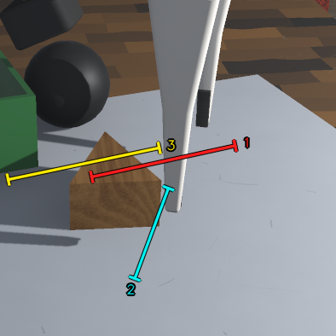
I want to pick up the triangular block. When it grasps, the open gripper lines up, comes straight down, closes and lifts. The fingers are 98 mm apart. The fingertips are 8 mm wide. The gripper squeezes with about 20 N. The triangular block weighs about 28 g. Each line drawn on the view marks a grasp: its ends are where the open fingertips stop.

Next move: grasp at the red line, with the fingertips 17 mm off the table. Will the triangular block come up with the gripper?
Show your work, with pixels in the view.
Open fingertips: (91, 176) and (235, 145)
Way in: a finger hits the triangular block at (90, 161).
Answer: No
